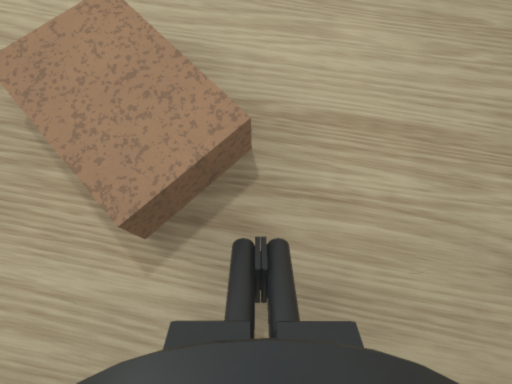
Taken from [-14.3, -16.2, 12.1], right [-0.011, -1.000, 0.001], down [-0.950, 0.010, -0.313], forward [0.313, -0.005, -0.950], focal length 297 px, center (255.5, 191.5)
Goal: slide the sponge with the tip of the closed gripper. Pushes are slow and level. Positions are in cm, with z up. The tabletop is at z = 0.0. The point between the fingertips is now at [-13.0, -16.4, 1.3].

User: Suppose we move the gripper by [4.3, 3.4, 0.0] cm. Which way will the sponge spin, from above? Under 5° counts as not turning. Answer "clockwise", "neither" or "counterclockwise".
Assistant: neither

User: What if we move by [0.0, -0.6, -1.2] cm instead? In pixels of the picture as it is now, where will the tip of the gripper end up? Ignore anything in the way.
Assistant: [274, 256]

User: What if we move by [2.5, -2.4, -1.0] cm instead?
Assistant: [317, 194]
